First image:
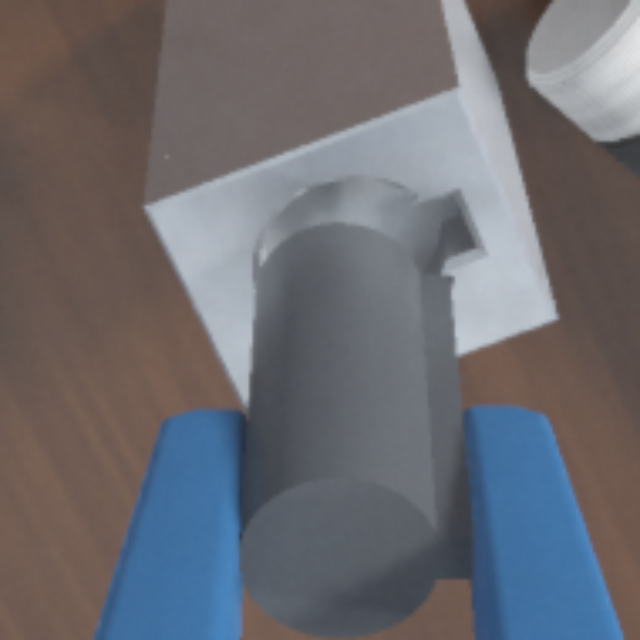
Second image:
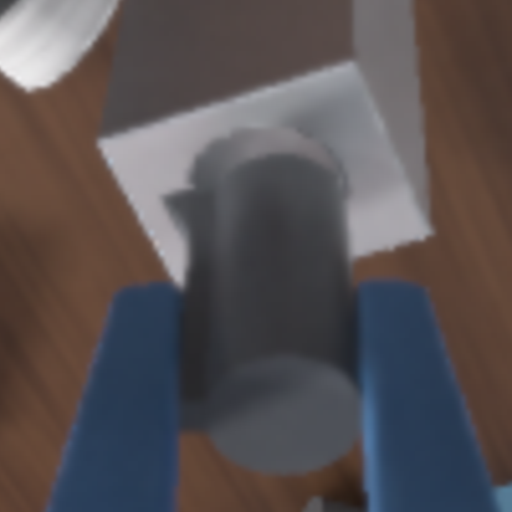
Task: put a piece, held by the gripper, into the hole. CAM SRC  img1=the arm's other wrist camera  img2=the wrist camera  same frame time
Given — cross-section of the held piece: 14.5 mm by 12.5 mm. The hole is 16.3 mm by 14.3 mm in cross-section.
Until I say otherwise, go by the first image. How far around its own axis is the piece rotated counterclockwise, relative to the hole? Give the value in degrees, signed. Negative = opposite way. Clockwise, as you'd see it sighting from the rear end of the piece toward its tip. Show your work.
Across its tip, its midline runs from (241, 295) to (436, 293)
Matched to the hole, that would run from (249, 325) to (429, 263)
So it's rolled about 21° clockwise
=> -21
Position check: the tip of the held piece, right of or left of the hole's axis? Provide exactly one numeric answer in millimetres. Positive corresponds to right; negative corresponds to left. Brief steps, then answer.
Tip at (338, 294), hole at (354, 266)
Gap along the axis ≈ 3.3 mm
Pushed straight in, it lands at (337, 272)
Its miss has a component of 17.2 px left
Scale that way ≈ 13.18 px/mm
Offset = 17.2 / 13.18 = 1.3 mm
=> -1.3
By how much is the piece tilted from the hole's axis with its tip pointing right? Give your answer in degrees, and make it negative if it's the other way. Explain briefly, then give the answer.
Tip at (338, 294)
20 mm back along its center line: (339, 467)
If it were straight, that would be at (349, 451)
The difference has a component of 11.7 px left
At about 15.29 px/mm, that's 11.7 / 15.29 = 0.8 mm
Its rear end leans asin(0.8 / 20) = 2° that way, so its tip points right
=> 2
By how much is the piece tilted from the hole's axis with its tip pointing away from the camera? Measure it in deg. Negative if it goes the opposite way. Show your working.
If it were straight, the piece would be seen about 30° from end-on
It's seen about 34° from end-on
Its rear end leans 34 - 30 = 4° farther from the camera, so its tip points closer to the camera
=> -4
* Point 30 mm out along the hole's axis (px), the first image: (374, 507)
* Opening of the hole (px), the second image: (267, 192)
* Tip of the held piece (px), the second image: (280, 210)
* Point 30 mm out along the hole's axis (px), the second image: (256, 418)
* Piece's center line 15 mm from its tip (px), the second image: (282, 309)
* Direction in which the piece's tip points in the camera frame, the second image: [0.00, -0.40, 0.91]
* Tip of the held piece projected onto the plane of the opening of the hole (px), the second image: (280, 188)
